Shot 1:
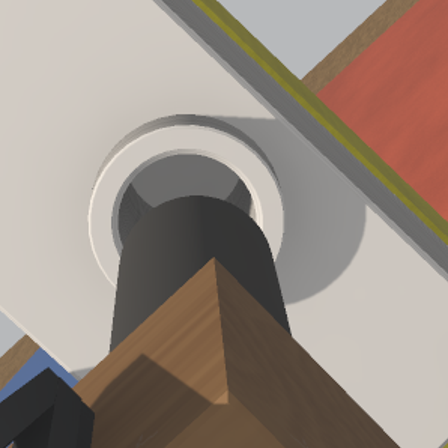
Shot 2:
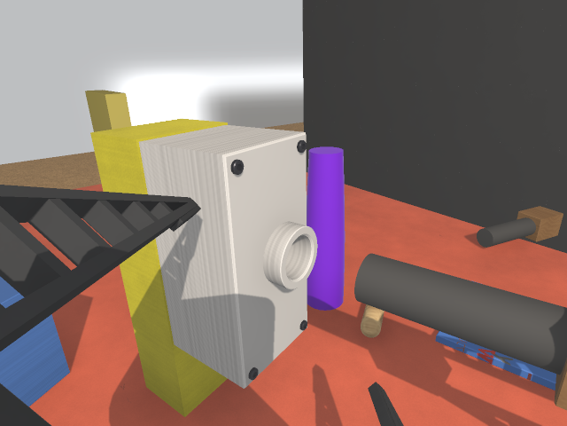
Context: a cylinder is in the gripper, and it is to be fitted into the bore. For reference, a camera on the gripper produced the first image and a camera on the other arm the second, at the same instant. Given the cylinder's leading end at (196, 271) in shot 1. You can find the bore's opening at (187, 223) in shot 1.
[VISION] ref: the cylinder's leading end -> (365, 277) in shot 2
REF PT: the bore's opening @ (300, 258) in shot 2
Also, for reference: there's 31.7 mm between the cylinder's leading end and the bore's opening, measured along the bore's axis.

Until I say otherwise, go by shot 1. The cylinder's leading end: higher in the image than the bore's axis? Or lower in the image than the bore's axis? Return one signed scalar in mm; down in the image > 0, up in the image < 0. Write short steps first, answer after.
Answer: Tip at (196, 271), bore at (187, 223)
Gap along the axis ≈ 31.7 mm
Pushed straight in, it lands at (192, 217)
Its miss has a component of 6.1 px up in the image
Scale that way ≈ 6.46 px/mm
Offset = 6.1 / 6.46 = 0.9 mm
Answer: -0.9

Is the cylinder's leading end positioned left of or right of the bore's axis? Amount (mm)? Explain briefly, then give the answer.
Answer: Tip at (196, 271), bore at (187, 223)
Gap along the axis ≈ 31.7 mm
Pushed straight in, it lands at (192, 217)
Its miss has a component of 5.7 px right
Scale that way ≈ 6.63 px/mm
Offset = 5.7 / 6.63 = 0.9 mm
Answer: right, 0.9 mm

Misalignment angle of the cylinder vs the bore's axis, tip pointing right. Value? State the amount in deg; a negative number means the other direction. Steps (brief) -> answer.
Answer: Tip at (196, 271)
50 mm back along its center line: (204, 395)
If it were straight, that would be at (204, 395)
The difference has a component of 0.0 px right
At about 9.68 px/mm, that's 0.0 / 9.68 = 0.0 mm
Its rear end leans asin(0.0 / 50) = 0° that way
Answer: 0
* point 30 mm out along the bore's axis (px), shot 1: (189, 274)
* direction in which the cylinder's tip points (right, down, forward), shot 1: [0.00, -0.18, 0.98]
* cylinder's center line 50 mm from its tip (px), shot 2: (503, 321)
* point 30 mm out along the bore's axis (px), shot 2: (360, 277)
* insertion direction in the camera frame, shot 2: [-0.80, -0.20, 0.56]
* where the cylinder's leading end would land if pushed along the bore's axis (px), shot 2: (302, 256)
